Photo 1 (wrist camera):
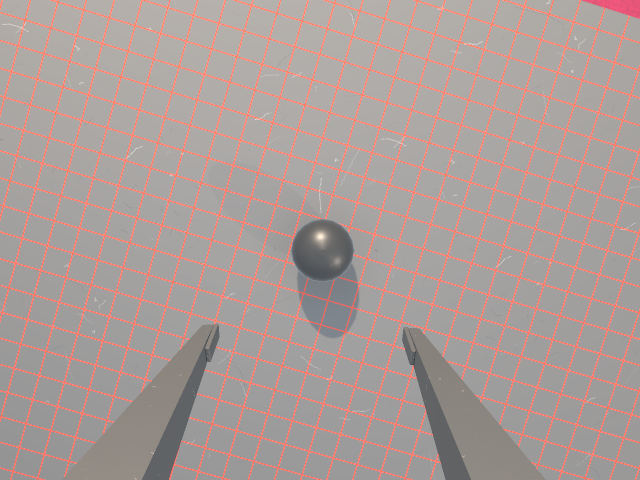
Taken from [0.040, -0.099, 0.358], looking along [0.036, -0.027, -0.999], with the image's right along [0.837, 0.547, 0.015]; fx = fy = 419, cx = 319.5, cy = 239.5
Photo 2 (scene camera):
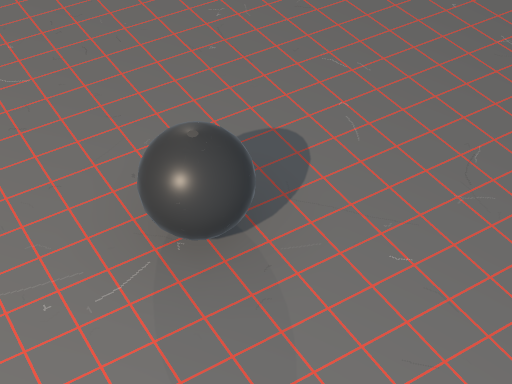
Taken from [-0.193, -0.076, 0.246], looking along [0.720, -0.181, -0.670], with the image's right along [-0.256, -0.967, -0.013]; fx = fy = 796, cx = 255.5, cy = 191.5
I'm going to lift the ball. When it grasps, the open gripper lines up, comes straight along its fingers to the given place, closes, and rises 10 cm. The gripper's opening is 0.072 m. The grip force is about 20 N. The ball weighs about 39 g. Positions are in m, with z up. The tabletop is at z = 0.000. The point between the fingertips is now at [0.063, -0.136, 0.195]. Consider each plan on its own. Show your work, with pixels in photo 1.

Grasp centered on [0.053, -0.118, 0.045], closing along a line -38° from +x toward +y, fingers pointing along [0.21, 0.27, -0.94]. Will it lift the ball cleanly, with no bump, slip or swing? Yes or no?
Open fingertips: [299, 206] and [329, 297]
Their height above the table: 0.045 m
Way in: clear.
The fingers overlap it by 0.004 m from their tips.
They meet a corner or a slope.
That's too steep for friction to hold.
Answer: No

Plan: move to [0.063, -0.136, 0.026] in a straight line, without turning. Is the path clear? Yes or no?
Path of the gripper's tip: [311, 331] to [312, 276]
Height above the table: 0.195 m to 0.026 m
Nothing is in the way.
Answer: Yes

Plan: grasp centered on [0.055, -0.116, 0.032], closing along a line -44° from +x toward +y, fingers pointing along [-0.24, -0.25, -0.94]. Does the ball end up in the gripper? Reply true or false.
Open fingertips: [307, 205] and [328, 294]
Their height above the table: 0.032 m
Way in: clear.
The fingers overlap it by 0.019 m from their tips.
Width at the pads: 0.047 m
Once gripped, the pads press on it about 10° from head-on.
Weight: about 39 g
Center of mass: [322, 250]
The pads can hold that.
Answer: true
